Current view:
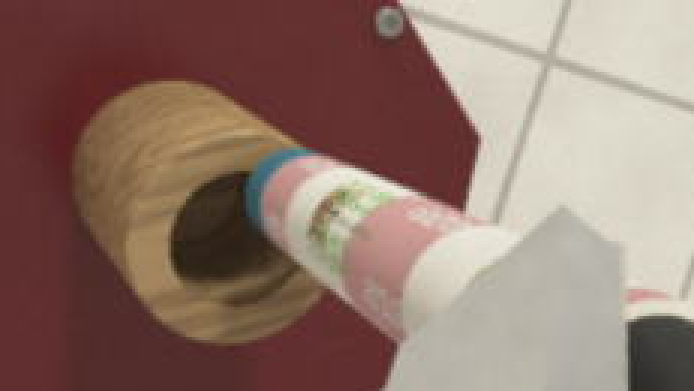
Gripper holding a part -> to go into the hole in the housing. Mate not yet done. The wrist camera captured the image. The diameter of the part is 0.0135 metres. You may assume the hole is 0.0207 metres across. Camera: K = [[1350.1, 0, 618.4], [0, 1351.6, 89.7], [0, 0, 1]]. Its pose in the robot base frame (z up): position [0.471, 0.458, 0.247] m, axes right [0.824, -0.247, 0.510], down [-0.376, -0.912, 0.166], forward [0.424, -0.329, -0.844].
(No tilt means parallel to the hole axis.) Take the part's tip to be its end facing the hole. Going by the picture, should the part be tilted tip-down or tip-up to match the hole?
tip-up
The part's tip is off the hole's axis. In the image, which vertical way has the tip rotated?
Down
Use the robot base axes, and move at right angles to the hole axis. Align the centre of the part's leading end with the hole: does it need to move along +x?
No
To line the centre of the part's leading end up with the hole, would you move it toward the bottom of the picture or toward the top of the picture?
Down
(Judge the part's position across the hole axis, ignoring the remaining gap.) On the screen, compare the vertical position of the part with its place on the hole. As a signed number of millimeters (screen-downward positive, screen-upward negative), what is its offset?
-8 mm
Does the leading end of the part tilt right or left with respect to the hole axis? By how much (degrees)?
7 degrees right
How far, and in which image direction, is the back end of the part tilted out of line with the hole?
7° to the left
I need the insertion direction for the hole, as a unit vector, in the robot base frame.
[0.00, 0.00, -1.00]
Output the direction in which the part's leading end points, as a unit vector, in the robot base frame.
[0.07, -0.17, -0.98]
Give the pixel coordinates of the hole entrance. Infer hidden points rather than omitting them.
(240, 239)
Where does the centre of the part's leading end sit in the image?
(292, 194)
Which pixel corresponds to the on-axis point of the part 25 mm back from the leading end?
(327, 215)
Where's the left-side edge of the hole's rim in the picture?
(169, 250)
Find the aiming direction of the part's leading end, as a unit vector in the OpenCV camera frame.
[-0.40, -0.04, 0.92]
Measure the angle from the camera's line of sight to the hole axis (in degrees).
22
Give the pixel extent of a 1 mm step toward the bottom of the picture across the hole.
6.5
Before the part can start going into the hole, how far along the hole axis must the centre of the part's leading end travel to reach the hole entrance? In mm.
7 mm
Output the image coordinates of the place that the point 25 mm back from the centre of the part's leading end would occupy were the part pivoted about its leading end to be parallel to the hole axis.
(351, 239)
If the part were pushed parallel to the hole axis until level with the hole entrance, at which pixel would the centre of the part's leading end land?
(277, 183)
